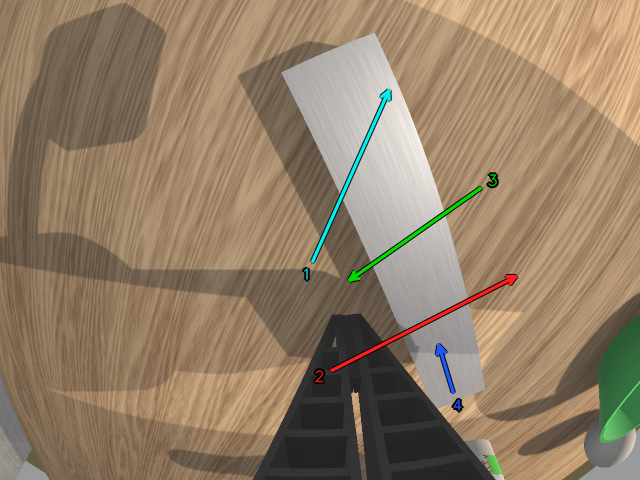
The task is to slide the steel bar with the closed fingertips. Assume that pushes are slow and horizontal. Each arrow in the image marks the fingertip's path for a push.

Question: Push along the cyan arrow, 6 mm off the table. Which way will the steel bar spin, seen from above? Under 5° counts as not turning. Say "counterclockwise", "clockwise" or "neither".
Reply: clockwise
